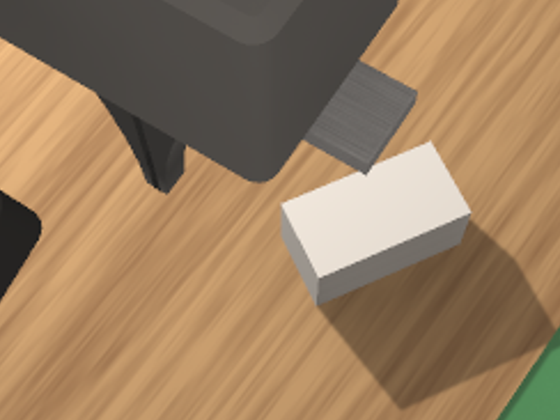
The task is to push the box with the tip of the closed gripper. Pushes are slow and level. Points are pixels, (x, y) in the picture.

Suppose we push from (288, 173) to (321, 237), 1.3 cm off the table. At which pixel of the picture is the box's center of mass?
(373, 224)

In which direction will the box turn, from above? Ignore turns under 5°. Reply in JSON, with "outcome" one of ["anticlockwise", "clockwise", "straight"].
{"outcome": "anticlockwise"}
